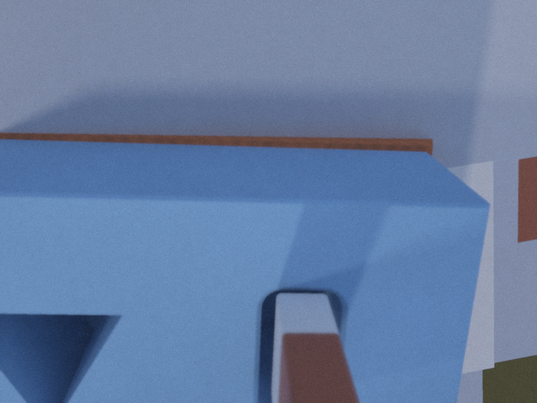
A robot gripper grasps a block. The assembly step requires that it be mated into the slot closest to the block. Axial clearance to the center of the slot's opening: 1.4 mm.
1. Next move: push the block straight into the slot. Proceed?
Not yet. Shift the block 3.8 mm away from the camera. Then guide it straight in.
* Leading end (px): (298, 345)
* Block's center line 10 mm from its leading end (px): (303, 374)
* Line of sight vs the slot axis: 34 degrees
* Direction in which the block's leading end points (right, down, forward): [-0.05, -0.32, 0.95]
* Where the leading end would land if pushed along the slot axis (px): (298, 342)
